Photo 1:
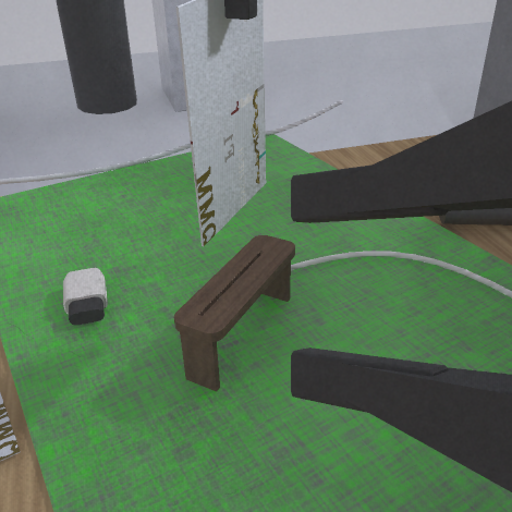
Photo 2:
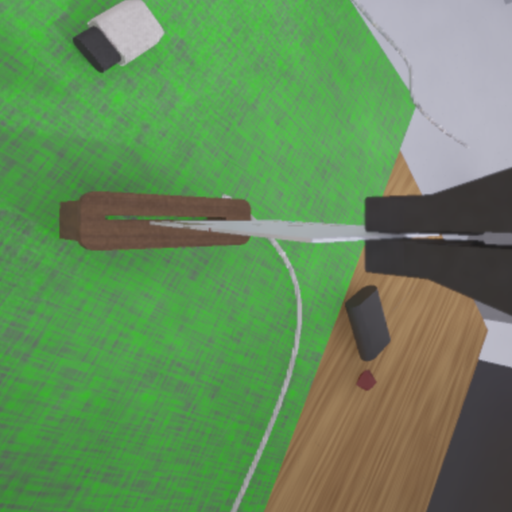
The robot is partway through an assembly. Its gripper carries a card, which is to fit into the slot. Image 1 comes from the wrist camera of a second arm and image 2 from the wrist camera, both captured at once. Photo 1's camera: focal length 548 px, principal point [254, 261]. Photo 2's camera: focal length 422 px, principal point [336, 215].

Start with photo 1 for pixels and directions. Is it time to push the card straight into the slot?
Not yet. Swing the card's back end 4 degrees away from the camera, pivoting on its tip. Move the card 2.7 mm left and 1.8 mm towards the camera. Then push it straight in.
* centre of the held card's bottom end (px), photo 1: [236, 212]
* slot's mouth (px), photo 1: [233, 280]
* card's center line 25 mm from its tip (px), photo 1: [233, 158]
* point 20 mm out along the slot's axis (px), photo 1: [231, 242]
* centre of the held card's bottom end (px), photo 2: [220, 222]
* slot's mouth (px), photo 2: [172, 218]
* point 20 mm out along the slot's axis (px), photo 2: [196, 218]
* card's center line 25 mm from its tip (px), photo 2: [256, 224]
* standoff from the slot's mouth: 33.6 mm
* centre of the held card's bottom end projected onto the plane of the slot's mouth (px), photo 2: [178, 221]
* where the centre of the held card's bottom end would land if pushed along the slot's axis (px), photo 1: [239, 277]
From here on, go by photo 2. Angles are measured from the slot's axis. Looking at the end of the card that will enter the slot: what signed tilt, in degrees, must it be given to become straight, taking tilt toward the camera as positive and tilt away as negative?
4°
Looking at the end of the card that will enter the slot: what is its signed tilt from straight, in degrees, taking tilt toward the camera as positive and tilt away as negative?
-4°
